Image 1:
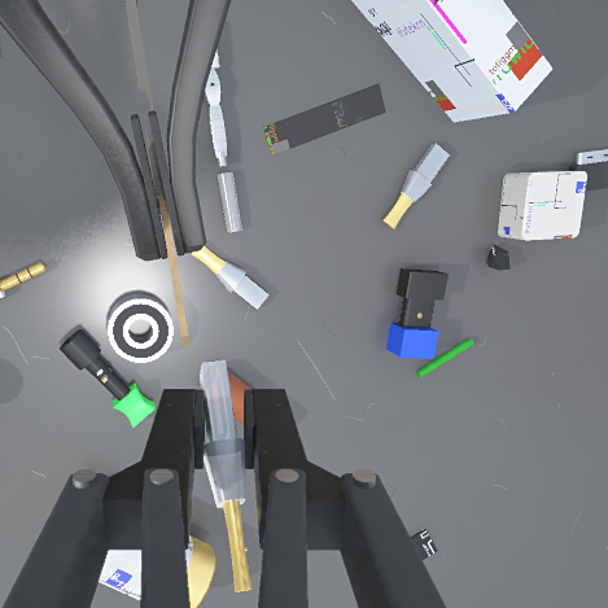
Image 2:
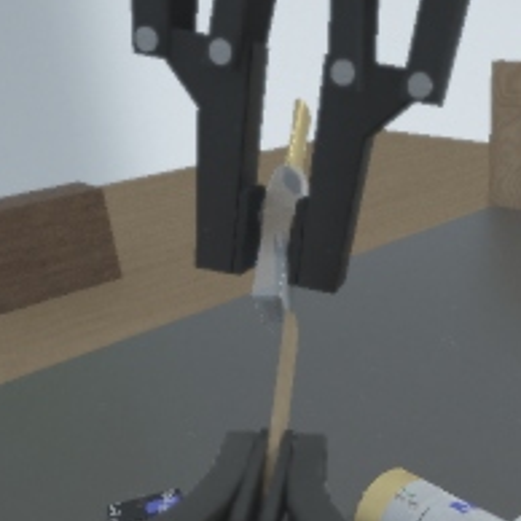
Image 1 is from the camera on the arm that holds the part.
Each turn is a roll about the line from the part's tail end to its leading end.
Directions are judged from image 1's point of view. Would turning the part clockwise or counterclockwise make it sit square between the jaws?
Counterclockwise
